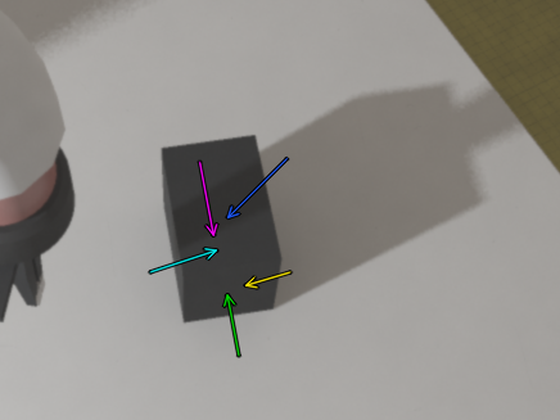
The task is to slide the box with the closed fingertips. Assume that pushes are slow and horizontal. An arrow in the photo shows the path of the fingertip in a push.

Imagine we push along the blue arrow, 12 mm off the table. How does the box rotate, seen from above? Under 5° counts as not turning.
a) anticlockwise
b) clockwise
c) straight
a
